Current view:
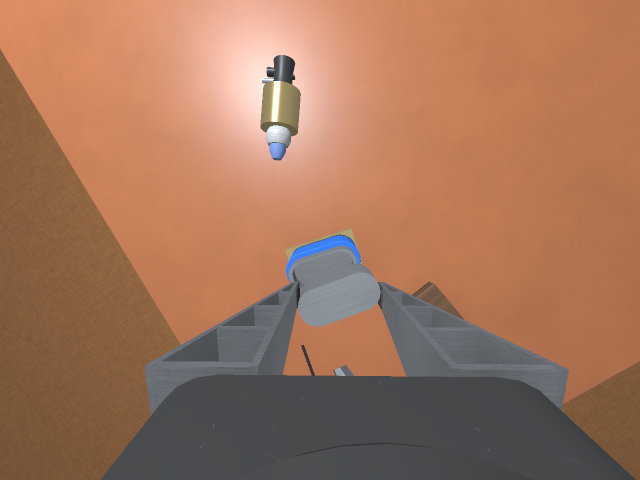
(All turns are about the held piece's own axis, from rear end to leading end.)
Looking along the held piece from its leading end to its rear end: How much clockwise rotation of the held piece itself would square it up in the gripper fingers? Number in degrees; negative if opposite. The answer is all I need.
-21

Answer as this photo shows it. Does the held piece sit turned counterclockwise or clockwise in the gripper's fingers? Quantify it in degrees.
21 degrees counterclockwise

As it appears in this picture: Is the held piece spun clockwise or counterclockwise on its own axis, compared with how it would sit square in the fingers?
Counterclockwise

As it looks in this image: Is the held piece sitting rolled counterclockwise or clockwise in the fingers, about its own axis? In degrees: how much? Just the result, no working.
21 degrees counterclockwise
